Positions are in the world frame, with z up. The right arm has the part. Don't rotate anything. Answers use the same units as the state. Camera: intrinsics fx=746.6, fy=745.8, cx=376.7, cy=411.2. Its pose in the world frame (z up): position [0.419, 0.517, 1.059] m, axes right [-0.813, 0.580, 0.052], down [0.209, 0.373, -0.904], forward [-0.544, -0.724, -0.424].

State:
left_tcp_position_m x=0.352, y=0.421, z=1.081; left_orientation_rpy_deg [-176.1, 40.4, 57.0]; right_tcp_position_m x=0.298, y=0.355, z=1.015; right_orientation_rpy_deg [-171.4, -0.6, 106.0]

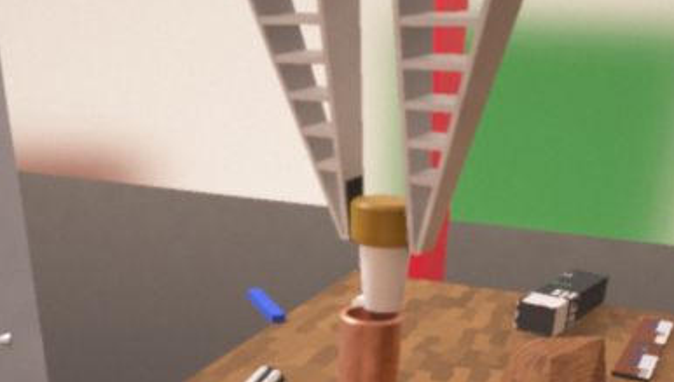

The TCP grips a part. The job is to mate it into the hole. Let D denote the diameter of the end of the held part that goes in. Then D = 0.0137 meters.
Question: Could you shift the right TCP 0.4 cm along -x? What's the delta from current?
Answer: x=-0.004, y=0.000, z=0.000
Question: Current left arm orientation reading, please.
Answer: [-176.1, 40.4, 57.0]
